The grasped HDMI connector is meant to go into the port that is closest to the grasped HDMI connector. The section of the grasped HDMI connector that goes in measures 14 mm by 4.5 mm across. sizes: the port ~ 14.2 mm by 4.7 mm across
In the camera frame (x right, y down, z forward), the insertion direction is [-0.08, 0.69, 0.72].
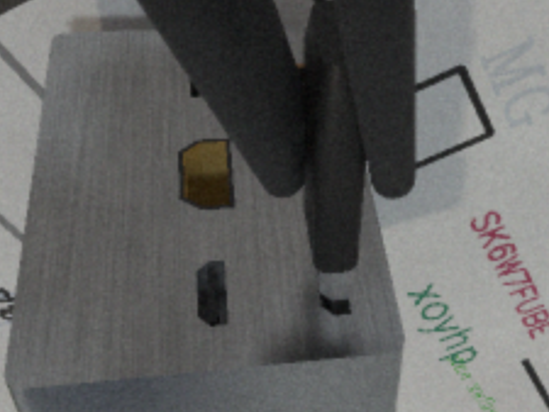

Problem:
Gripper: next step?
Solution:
Tilt the grasped HDMI connector's tail end 4.8° away from the camera, pivoting on its leading end. Move the grasped HDMI connector 1 mm right and 2 mm towards the camera. Then slide it straight in.
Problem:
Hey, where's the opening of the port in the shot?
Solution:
(331, 282)
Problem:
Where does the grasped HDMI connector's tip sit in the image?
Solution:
(328, 268)
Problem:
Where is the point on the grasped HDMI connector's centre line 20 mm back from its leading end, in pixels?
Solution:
(331, 187)
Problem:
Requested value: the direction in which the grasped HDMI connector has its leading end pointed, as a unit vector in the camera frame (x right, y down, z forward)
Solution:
[-0.09, 0.63, 0.77]
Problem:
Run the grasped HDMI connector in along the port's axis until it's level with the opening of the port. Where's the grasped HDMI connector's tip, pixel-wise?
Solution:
(328, 272)
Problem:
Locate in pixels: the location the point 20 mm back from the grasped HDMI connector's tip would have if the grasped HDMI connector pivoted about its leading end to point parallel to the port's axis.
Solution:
(331, 179)
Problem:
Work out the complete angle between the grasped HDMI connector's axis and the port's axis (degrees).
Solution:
4.9
